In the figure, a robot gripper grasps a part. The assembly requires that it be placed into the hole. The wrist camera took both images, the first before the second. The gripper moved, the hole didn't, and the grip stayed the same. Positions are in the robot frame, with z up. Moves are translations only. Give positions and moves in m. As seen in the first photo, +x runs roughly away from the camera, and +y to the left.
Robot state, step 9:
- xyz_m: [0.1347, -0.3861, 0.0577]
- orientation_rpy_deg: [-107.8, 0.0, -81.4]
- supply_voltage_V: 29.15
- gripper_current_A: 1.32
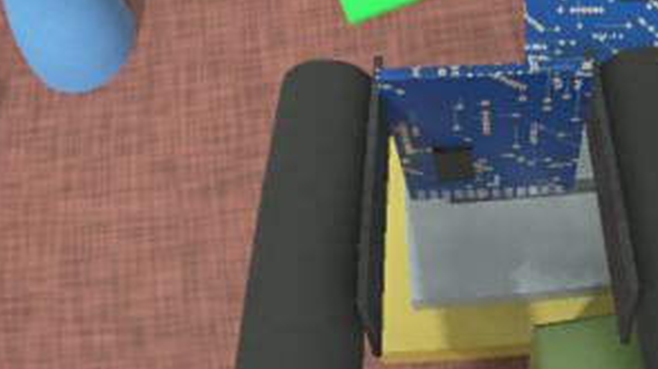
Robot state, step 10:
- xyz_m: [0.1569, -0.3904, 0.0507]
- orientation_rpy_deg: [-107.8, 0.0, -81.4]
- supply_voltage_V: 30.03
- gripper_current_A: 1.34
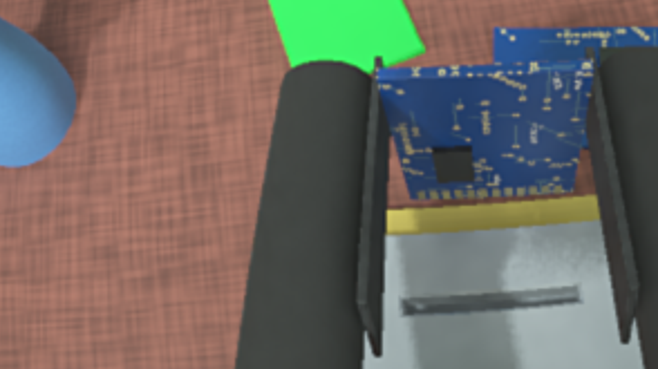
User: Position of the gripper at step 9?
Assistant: [0.1347, -0.3861, 0.0577]
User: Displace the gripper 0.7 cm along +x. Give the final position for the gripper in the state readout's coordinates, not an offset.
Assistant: [0.1639, -0.3904, 0.0507]
